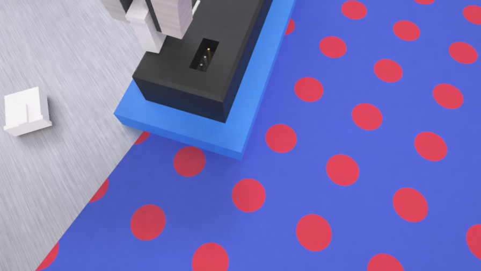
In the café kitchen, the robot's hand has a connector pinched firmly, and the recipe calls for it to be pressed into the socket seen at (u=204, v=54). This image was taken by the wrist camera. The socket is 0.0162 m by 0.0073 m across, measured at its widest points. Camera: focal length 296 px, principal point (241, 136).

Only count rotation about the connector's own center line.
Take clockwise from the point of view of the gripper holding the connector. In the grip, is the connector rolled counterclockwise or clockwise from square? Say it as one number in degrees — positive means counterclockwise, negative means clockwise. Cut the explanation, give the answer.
7
